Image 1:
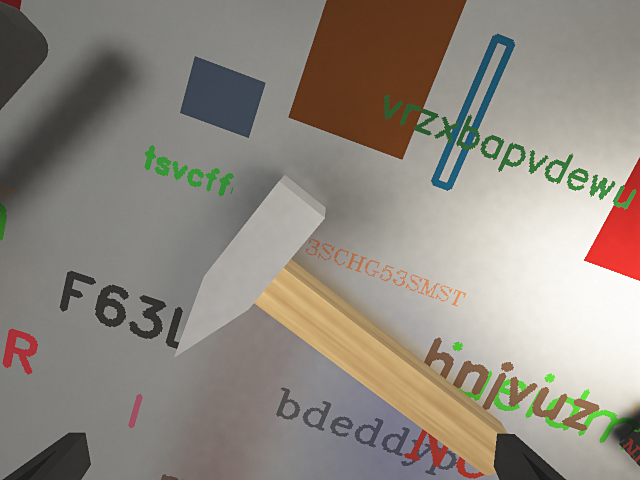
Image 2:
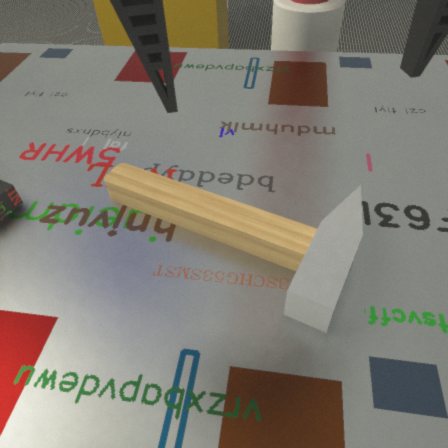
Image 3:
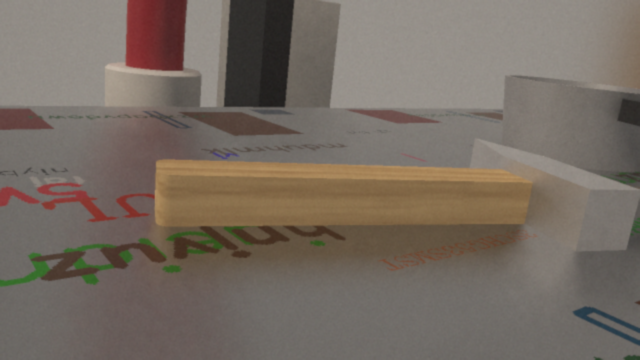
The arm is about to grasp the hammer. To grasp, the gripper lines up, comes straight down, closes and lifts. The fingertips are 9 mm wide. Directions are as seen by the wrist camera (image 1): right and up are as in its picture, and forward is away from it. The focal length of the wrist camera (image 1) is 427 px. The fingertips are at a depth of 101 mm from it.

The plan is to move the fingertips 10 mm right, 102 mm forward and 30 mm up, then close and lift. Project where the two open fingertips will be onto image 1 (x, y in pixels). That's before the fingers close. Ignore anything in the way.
(224, 281) and (427, 280)

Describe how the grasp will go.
A finger hits the hammer on the way in.
